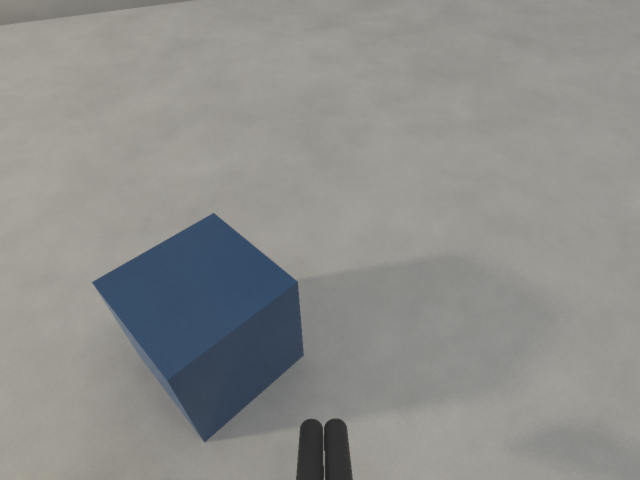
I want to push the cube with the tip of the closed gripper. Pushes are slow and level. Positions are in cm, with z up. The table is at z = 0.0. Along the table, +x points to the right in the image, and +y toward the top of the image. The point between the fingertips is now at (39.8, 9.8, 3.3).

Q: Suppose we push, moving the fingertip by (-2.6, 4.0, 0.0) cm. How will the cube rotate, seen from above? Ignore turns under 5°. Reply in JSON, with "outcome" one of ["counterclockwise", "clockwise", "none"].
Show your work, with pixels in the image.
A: The push goes from (323, 433) to (247, 315).
In the image, it goes mostly up.
The center of mass is at (209, 322). Projected to the push's height, it's at (204, 308).
The push's line passes right of the center of mass.
Pushing up, right of the center of mass, turns it counterclockwise.
Answer: {"outcome": "counterclockwise"}

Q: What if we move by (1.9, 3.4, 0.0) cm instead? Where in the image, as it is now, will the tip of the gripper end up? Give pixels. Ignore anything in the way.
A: (377, 328)

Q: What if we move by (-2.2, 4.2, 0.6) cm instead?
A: (259, 300)
